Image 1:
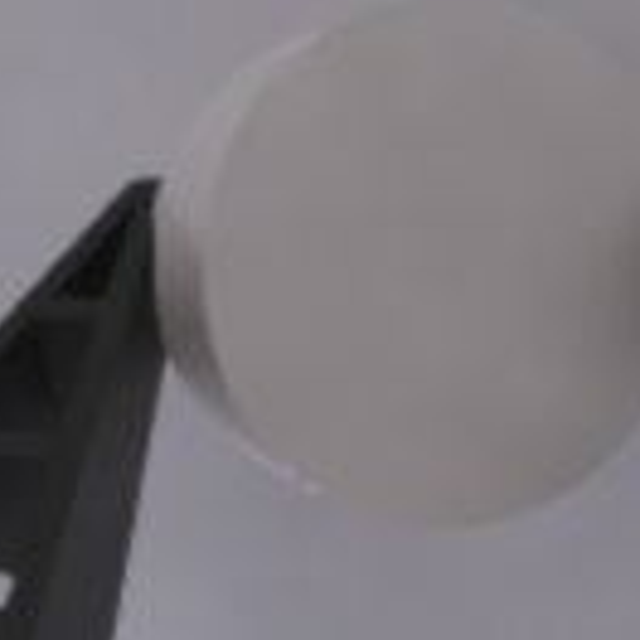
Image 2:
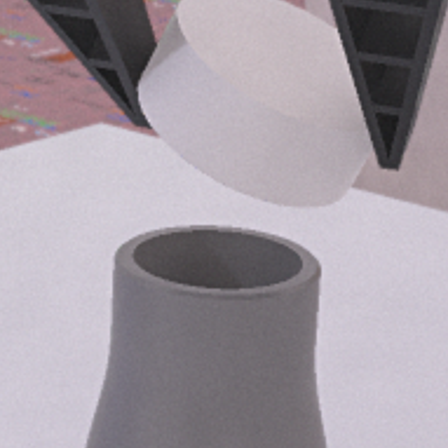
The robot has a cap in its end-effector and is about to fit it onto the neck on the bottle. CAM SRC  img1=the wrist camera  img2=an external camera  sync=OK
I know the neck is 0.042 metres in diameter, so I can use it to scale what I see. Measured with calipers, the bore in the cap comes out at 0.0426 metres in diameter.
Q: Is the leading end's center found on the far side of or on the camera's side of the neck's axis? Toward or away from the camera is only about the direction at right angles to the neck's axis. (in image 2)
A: Camera's side
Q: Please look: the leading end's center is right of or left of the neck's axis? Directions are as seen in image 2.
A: Right
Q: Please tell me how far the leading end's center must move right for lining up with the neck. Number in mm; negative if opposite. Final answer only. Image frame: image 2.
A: -4.0
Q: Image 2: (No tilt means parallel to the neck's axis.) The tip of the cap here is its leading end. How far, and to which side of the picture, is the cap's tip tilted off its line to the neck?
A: 22° to the left
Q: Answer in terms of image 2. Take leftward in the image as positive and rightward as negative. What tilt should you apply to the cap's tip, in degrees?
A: -22°
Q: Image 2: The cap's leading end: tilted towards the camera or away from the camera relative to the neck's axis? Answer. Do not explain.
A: Away
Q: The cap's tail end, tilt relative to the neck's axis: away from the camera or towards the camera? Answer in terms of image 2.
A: Towards
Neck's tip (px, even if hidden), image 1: (349, 257)
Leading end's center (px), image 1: (381, 259)
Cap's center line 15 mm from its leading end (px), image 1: (449, 261)
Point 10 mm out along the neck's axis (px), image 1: (344, 255)
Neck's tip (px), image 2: (217, 258)
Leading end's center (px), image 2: (244, 133)
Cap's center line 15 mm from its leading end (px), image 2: (277, 73)
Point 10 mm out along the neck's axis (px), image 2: (220, 211)
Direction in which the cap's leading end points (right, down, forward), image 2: [-0.39, 0.79, 0.48]
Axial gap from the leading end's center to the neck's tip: 27.6 mm
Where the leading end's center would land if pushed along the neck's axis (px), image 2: (237, 264)
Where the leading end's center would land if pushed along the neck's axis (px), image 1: (388, 263)
